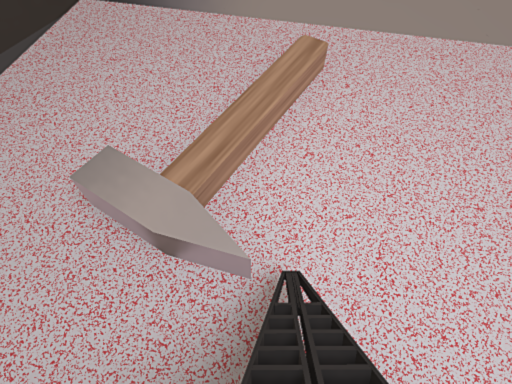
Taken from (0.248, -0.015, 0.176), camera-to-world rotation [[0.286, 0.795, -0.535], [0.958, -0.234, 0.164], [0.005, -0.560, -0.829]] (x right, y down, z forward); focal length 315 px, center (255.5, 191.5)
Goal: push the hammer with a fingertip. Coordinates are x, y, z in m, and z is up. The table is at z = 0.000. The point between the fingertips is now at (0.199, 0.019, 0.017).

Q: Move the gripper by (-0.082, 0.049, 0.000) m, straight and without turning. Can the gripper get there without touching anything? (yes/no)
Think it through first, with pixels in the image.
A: Path of the gripper's tip: (290, 274) to (316, 142)
Height above the table: 0.017 m to 0.017 m
Nothing is in the way.
Answer: yes
